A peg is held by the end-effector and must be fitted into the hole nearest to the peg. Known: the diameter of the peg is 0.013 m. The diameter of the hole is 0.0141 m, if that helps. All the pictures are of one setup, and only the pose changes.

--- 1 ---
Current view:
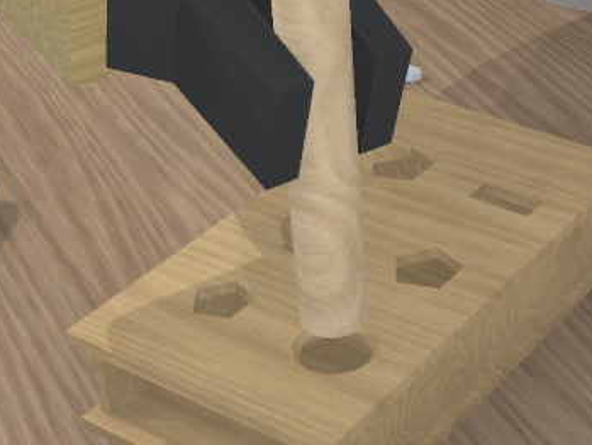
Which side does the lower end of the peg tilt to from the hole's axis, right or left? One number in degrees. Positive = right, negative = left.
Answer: 0
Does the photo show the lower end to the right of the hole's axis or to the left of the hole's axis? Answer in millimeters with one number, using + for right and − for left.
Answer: 0.0
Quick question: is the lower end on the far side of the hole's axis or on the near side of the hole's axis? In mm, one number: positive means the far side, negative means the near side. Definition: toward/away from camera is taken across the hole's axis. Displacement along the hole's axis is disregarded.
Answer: 0.0
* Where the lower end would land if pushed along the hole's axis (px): (335, 346)
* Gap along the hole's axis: 6.2 mm

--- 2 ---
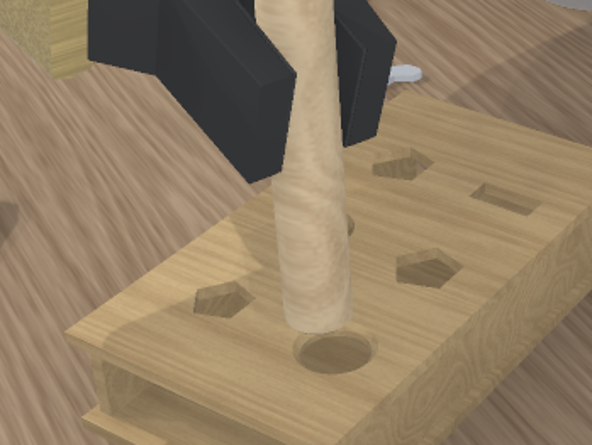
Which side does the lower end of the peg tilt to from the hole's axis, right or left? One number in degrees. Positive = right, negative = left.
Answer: 0
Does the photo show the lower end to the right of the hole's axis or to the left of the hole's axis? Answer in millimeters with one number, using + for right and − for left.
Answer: -2.7
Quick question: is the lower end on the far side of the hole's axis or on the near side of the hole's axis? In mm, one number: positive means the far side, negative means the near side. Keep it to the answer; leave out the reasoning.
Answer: -1.7
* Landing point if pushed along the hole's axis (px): (322, 353)
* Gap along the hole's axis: 8.8 mm

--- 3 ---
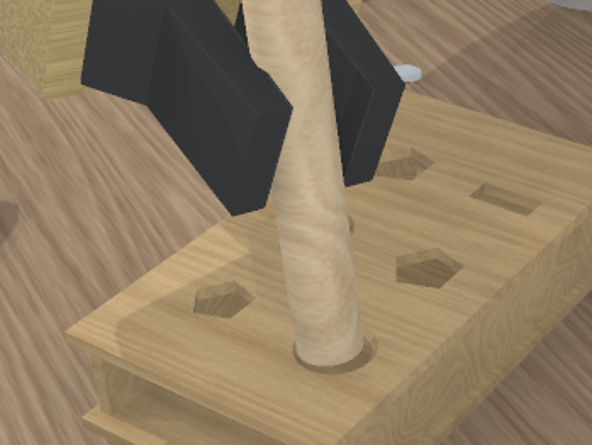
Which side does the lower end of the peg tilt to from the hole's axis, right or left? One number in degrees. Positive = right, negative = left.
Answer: 3
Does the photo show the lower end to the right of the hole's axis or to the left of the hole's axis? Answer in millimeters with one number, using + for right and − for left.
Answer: -1.0
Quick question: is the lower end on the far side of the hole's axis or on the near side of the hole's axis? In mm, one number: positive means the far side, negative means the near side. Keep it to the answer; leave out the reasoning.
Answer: -2.2
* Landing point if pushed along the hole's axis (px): (330, 354)
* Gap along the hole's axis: 1.2 mm

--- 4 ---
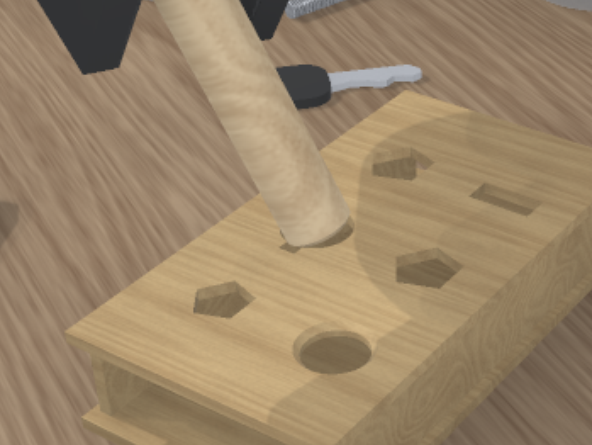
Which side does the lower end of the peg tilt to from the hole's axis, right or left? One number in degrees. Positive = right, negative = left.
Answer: 22
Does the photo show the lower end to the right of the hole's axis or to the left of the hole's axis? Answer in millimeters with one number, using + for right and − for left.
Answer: -1.1
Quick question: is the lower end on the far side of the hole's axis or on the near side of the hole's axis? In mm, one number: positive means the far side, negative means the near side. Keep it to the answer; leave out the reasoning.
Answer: 1.9
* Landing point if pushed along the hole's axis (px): (329, 341)
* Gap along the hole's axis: 26.1 mm
